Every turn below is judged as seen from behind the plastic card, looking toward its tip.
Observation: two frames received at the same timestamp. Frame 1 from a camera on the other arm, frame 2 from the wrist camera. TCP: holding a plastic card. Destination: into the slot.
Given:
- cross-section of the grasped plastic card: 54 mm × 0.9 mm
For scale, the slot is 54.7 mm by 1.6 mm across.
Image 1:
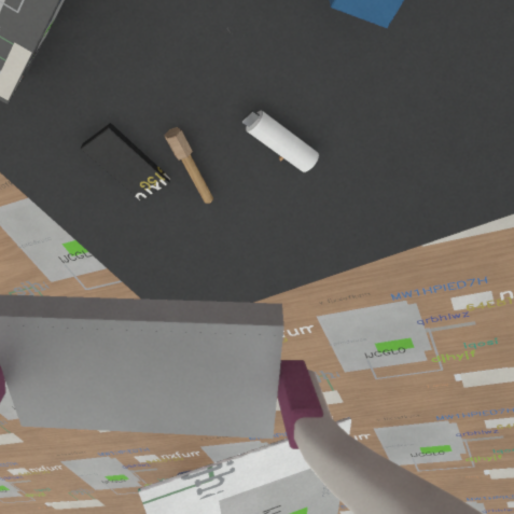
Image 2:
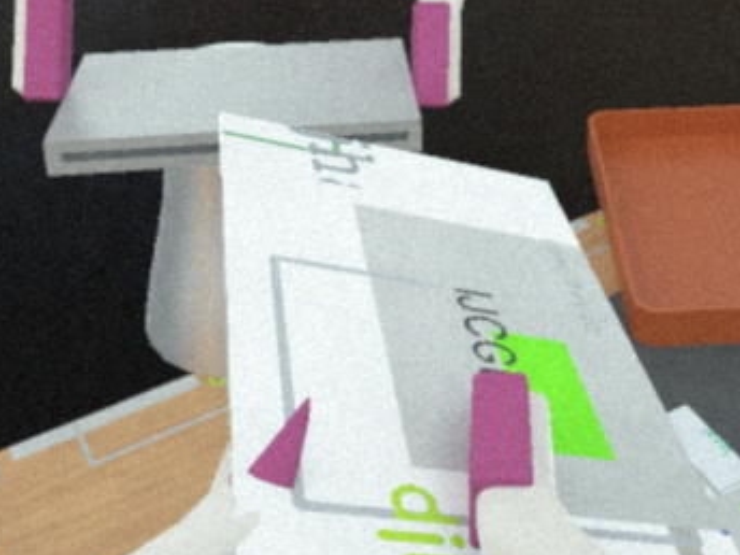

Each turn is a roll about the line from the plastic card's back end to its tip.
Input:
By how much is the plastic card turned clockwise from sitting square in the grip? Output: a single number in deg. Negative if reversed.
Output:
21
